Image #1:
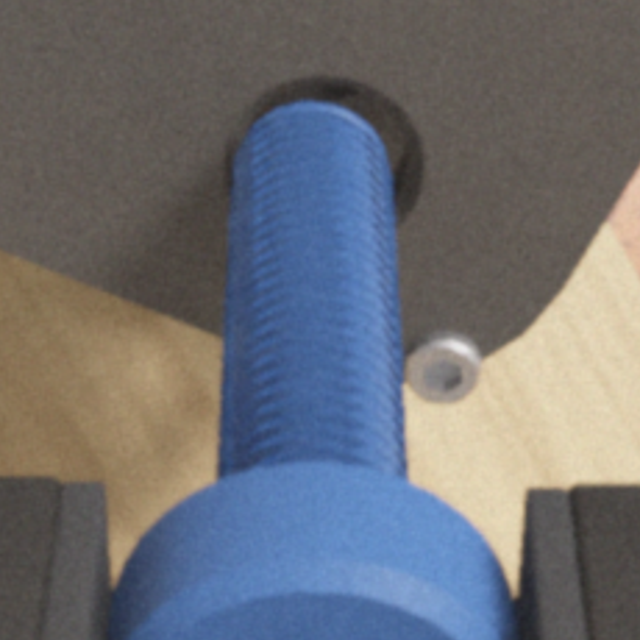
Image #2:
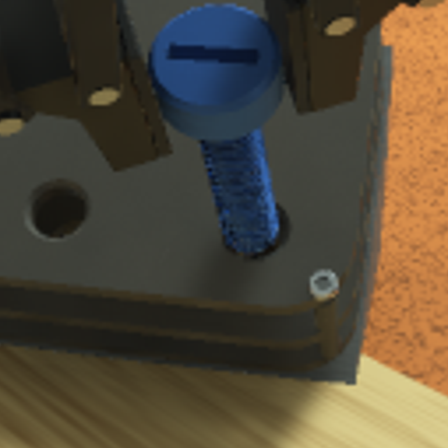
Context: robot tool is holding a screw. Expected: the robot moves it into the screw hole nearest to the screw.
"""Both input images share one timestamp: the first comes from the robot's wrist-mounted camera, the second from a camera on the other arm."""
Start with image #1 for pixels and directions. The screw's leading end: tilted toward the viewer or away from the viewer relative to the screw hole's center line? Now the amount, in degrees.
away, 2°

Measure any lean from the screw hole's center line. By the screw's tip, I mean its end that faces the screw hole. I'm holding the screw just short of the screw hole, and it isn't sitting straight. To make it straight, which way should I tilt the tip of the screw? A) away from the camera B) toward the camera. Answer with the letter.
B

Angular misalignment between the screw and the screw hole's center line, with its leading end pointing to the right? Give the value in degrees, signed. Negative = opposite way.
0

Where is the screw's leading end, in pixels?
(311, 172)

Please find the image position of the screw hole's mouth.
(324, 168)

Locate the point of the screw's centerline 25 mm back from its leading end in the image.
(312, 343)

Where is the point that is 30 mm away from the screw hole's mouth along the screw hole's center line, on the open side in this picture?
(324, 394)

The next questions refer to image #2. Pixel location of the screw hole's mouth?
(255, 228)

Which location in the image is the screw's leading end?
(250, 229)

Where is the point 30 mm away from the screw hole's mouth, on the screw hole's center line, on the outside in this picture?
(241, 164)

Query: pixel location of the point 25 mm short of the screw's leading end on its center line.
(238, 172)

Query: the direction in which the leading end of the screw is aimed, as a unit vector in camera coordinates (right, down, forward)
[0.10, 0.50, 0.86]

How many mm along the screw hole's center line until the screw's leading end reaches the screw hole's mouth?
0 mm

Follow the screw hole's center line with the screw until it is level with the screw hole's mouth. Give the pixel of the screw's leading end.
(251, 230)

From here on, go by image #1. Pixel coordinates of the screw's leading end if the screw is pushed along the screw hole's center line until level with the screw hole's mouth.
(311, 169)
